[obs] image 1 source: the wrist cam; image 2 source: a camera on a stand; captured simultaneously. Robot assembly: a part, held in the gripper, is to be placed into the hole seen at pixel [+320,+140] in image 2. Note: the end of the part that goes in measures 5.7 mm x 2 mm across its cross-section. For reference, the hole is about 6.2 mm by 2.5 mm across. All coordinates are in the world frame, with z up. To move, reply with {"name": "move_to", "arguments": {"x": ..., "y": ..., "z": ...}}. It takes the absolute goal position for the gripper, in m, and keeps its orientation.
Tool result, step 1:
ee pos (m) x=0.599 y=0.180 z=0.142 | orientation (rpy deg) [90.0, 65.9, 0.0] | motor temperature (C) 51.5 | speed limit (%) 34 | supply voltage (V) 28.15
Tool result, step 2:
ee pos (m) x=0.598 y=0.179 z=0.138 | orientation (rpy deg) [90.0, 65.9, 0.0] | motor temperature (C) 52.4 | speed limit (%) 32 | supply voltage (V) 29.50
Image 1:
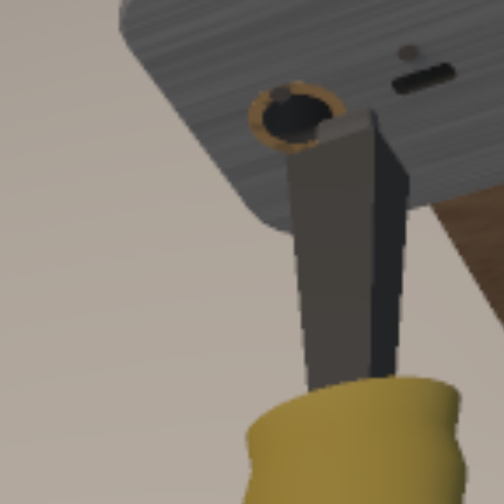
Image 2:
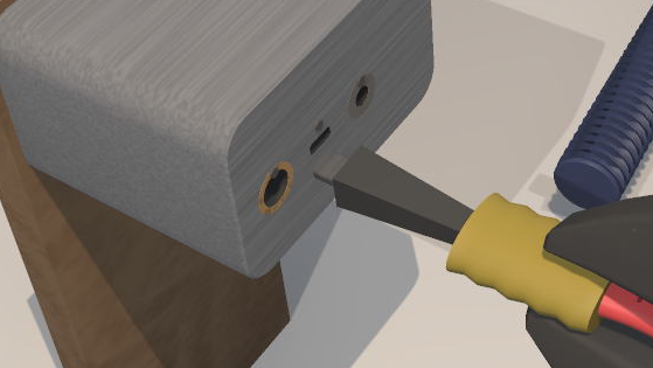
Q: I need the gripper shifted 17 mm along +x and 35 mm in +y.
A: {"name": "move_to", "arguments": {"x": 0.615, "y": 0.214, "z": 0.138}}
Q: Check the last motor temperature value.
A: 52.4 C
